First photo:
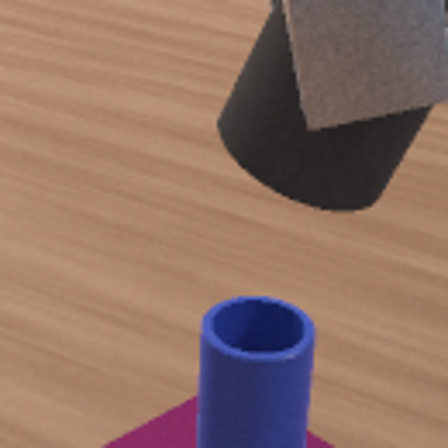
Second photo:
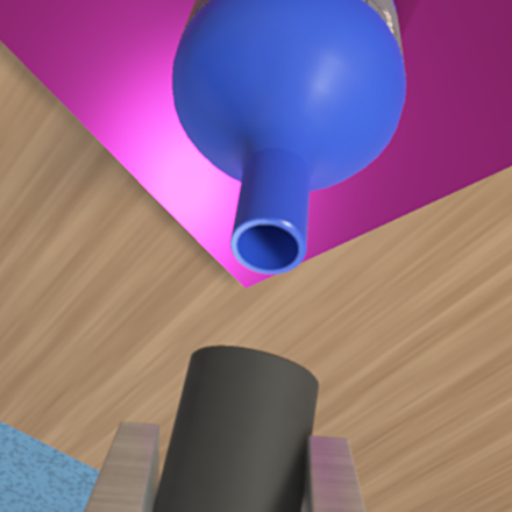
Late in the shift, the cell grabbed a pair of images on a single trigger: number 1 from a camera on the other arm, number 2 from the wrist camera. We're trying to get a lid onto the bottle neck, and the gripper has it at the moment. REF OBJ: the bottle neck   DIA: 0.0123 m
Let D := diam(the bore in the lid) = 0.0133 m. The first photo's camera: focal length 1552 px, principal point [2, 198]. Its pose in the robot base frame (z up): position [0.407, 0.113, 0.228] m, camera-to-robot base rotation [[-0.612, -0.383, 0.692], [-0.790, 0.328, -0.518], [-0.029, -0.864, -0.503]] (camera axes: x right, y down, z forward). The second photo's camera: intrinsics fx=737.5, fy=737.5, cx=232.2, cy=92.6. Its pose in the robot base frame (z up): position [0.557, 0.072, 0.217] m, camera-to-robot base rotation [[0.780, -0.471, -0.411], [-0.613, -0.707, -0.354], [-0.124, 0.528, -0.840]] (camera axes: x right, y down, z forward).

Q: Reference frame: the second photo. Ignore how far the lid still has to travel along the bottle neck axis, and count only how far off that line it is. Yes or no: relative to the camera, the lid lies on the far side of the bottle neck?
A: Yes
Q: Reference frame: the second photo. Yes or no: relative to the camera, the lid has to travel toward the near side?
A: Yes
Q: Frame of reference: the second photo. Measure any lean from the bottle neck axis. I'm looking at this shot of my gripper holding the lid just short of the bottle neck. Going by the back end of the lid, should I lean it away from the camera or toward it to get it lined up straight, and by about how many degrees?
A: Toward the camera, 20.4°
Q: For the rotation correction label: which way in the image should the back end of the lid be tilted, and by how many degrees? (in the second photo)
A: Right, 4.3°
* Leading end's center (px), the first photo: [298, 156]
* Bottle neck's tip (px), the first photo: [258, 326]
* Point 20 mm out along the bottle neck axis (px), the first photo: [268, 164]
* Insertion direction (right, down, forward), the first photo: [0.03, 0.86, 0.50]
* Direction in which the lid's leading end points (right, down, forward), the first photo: [-0.32, 0.77, 0.56]
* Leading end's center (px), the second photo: [254, 370]
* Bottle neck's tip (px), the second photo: [267, 247]
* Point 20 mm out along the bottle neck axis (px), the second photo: [255, 350]
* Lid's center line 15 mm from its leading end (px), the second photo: [231, 489]
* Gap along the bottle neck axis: 20.9 mm
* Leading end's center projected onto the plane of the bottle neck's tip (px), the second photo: [267, 261]
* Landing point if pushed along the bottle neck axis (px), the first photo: [285, 325]
